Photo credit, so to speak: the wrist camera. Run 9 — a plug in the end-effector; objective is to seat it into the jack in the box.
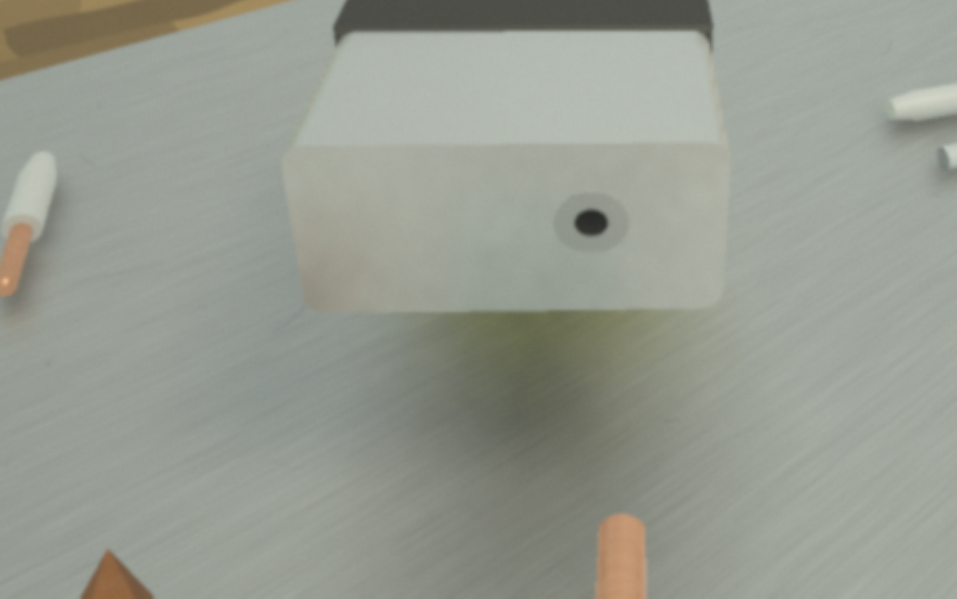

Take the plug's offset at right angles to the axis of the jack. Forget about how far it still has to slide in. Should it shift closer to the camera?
No
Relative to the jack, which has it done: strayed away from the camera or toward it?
toward
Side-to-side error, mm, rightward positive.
3 mm
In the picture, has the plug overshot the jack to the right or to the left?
It has overshot to the right.
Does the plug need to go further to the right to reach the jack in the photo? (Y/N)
N
